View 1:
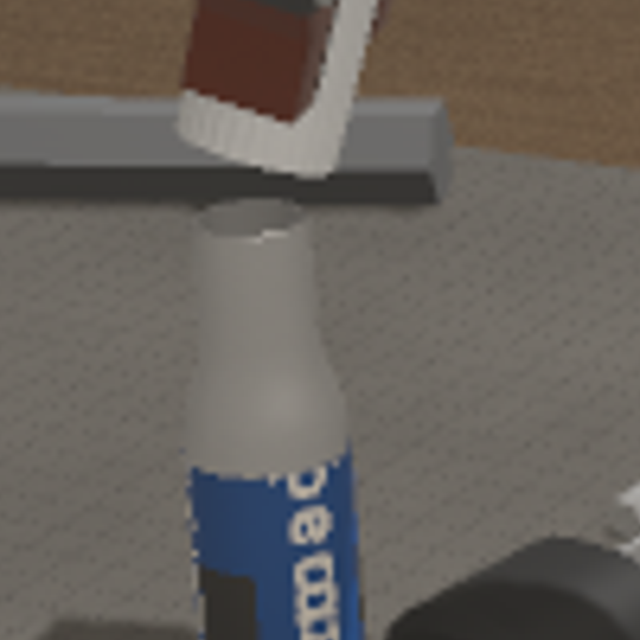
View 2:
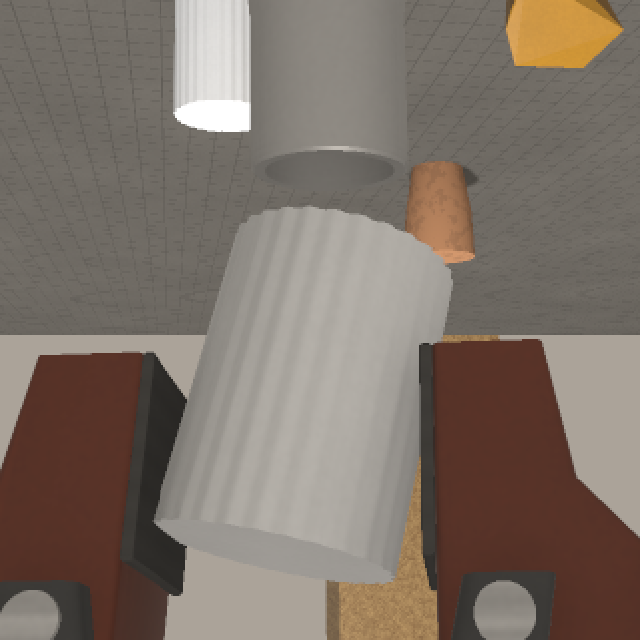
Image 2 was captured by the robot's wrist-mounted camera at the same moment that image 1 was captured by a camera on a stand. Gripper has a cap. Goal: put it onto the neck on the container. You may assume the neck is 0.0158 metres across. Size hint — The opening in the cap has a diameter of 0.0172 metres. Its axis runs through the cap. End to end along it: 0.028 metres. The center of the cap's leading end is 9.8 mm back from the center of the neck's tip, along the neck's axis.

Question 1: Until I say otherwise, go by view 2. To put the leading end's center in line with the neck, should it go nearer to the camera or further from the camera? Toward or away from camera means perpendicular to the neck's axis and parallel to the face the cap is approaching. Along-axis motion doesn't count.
further
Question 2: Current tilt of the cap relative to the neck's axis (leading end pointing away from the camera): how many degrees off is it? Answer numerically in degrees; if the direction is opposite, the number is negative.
14.6
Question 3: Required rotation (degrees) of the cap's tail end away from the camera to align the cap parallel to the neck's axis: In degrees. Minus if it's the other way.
14.6
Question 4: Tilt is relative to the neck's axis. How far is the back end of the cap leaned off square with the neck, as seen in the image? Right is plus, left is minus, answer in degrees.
-13.4°
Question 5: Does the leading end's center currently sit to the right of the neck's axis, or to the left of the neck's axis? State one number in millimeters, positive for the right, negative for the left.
1.3
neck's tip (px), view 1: [248, 217]
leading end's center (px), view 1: [254, 149]
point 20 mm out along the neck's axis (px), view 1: [236, 69]
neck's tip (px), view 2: [329, 172]
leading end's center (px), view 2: [344, 263]
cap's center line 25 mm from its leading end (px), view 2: [283, 514]
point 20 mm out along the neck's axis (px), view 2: [333, 369]
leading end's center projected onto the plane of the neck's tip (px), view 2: [342, 165]
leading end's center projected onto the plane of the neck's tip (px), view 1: [260, 222]
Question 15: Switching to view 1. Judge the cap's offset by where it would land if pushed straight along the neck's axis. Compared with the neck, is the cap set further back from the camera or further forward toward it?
Further forward
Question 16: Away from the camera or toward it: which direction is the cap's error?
Toward the camera.
